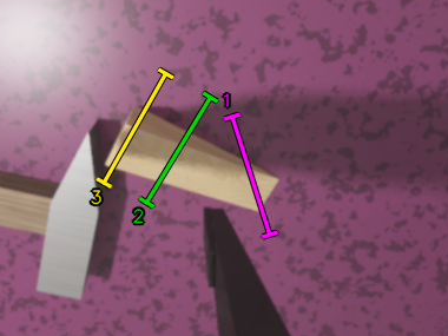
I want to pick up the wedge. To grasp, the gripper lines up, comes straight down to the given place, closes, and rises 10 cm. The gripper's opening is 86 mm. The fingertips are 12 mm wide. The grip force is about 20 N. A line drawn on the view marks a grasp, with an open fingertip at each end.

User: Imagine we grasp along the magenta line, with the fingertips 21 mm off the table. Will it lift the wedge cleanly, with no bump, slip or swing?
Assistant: No
